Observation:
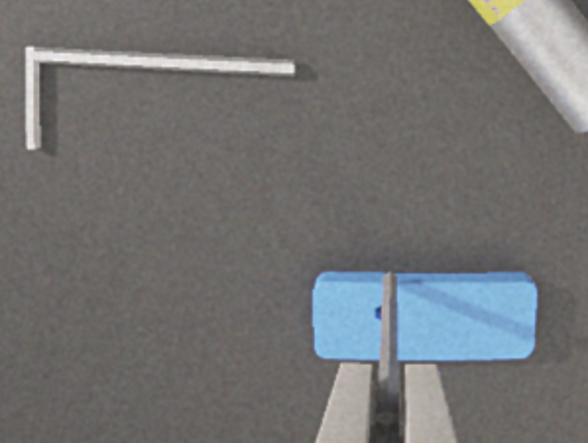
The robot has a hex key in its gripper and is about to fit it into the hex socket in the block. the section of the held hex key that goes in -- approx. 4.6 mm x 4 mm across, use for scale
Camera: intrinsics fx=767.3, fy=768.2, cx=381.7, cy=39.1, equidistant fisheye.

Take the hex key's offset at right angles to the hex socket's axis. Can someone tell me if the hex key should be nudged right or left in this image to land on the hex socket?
It should be nudged left.
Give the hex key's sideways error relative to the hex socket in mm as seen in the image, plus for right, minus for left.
+2 mm
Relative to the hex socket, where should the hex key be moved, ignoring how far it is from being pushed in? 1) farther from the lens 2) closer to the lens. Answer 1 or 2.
1
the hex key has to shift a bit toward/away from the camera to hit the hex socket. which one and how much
away, 11 mm
